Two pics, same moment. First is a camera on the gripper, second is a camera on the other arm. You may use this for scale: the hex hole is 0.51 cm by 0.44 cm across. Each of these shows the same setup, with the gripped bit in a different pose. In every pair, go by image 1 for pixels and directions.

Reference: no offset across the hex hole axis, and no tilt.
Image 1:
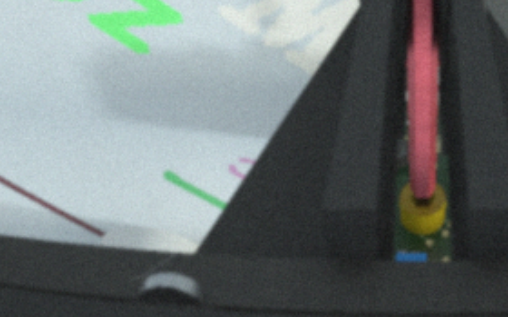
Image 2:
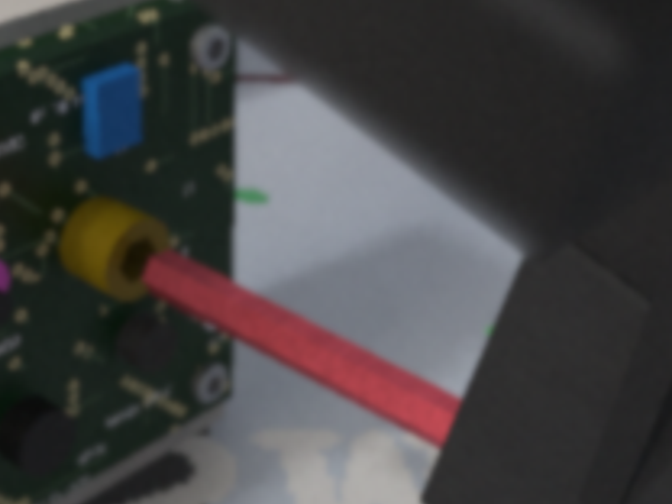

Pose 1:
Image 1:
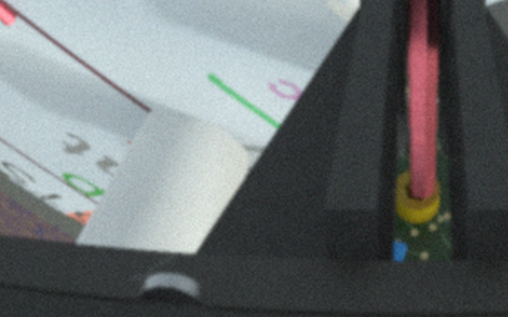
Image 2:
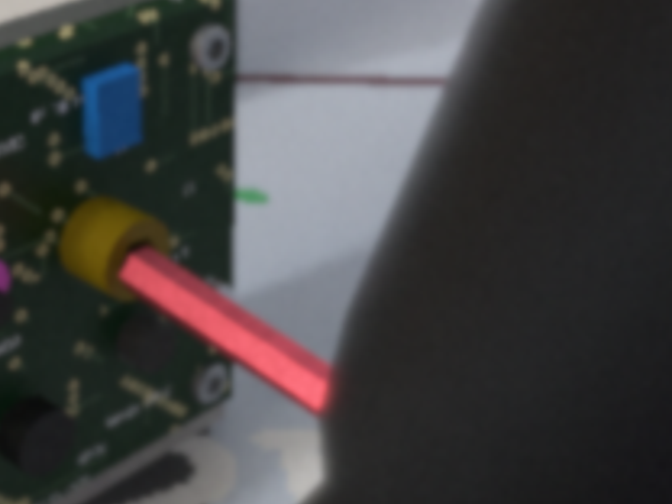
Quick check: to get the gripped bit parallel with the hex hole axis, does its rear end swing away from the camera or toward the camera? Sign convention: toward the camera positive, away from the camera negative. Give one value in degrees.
10

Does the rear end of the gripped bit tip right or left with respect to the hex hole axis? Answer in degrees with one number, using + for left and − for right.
1

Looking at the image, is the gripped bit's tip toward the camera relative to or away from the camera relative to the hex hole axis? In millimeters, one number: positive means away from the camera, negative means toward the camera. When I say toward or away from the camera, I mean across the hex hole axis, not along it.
-0.3

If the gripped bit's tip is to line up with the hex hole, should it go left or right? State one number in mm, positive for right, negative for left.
-1.1

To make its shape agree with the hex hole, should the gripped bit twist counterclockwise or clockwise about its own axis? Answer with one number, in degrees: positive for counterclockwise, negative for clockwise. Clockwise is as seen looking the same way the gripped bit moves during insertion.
2

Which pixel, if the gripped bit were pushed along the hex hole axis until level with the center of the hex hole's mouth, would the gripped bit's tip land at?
[422, 190]

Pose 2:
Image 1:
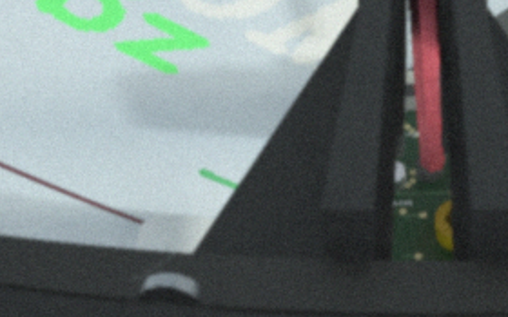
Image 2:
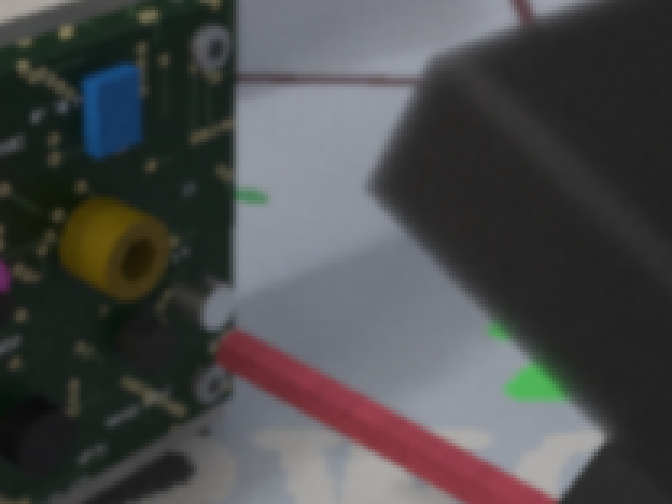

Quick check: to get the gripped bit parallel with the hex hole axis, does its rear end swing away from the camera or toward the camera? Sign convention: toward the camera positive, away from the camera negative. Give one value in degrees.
0

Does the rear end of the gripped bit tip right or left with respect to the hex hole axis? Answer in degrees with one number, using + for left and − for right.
0

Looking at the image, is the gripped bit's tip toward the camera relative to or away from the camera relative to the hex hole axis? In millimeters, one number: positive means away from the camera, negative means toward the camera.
8.4

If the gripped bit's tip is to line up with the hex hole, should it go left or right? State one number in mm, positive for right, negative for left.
4.2

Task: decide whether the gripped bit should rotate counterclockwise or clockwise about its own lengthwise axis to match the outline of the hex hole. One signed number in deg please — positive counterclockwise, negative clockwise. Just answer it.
-15

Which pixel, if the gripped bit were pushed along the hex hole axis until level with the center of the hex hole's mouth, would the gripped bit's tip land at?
[434, 182]
